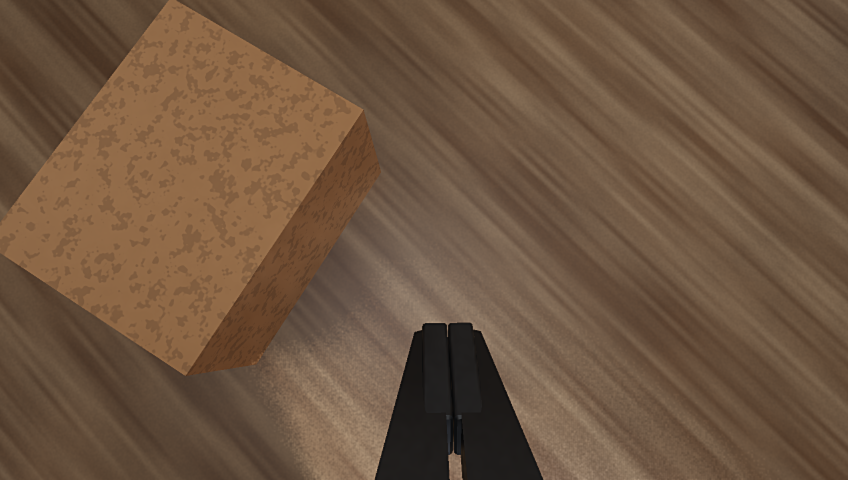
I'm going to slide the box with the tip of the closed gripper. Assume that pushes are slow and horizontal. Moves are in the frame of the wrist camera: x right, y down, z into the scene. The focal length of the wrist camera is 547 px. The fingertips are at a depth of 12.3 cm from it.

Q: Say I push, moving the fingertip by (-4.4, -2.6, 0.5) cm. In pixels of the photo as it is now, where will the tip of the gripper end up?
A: (258, 225)

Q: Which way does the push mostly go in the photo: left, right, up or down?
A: left

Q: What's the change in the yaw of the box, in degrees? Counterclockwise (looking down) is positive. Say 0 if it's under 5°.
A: 0

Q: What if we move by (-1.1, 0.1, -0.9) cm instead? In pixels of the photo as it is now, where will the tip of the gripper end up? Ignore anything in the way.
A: (396, 349)

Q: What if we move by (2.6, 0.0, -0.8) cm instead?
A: (572, 346)
